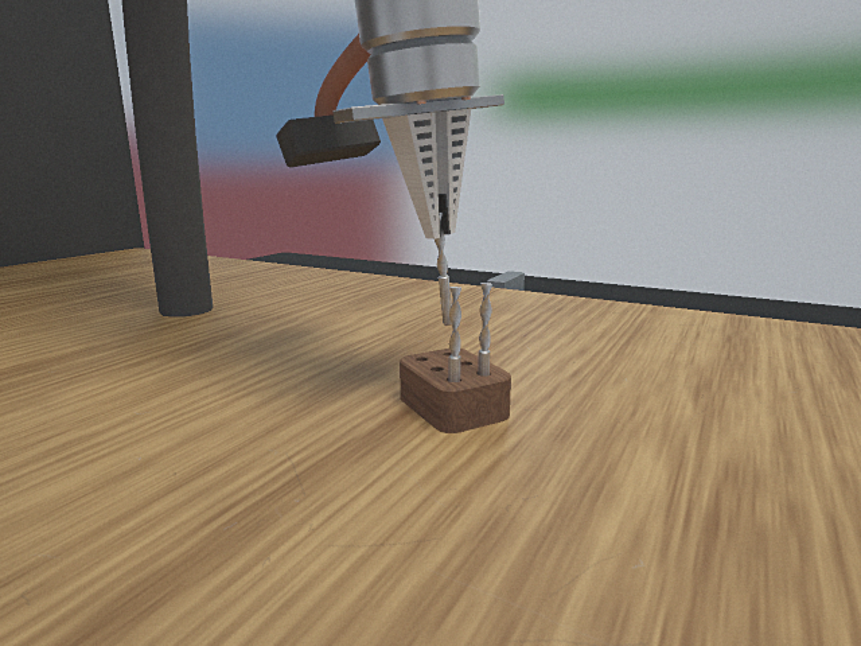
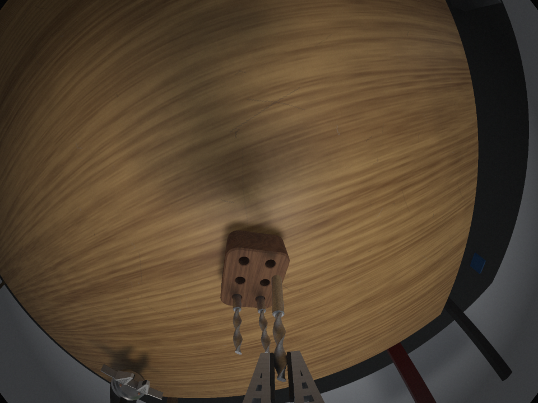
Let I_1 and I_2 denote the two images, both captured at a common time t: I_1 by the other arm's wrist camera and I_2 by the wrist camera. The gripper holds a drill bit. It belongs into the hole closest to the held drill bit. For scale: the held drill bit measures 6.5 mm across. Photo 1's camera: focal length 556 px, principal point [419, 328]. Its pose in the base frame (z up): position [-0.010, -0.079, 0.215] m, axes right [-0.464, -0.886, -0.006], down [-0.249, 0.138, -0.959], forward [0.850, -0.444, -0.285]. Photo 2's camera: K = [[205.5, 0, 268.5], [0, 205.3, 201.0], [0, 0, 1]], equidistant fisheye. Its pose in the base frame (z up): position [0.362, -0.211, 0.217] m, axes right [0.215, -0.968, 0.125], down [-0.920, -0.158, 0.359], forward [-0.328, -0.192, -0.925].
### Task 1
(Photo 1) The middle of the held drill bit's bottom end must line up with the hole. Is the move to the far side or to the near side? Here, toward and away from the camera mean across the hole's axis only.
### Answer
near side
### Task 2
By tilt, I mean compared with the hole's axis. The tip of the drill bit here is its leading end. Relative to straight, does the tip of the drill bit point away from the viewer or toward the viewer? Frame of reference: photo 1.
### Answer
away
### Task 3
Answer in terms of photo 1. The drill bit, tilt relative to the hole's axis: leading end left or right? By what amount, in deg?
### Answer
6° right
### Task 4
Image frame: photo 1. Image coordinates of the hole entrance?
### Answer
[449, 353]
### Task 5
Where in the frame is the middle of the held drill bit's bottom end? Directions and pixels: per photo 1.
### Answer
[448, 324]
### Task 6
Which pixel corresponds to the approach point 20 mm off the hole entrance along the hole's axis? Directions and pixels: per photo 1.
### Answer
[449, 322]
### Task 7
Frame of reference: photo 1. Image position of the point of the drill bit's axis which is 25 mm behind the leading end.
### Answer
[444, 285]
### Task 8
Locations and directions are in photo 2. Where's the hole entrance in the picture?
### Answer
[270, 264]
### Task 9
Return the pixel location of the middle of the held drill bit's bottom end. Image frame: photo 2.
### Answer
[276, 278]
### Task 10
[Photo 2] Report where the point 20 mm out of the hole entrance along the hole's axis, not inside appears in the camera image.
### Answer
[274, 282]
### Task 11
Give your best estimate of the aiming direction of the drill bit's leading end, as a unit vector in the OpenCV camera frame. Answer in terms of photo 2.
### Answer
[0.00, -0.34, 0.94]
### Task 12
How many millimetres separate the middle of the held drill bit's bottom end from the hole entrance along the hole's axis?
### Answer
18.2 mm
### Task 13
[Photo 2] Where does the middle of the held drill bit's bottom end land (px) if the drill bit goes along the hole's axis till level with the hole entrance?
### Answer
[272, 261]
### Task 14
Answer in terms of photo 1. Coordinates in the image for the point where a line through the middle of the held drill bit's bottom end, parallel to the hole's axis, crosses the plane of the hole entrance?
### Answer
[448, 352]
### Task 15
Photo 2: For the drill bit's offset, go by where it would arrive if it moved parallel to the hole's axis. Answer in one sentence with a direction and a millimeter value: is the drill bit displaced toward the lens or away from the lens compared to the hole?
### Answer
It is displaced 2.1 mm toward the lens.
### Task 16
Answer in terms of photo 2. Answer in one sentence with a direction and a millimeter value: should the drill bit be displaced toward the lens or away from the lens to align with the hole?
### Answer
It should be displaced 2.1 mm away from the lens.
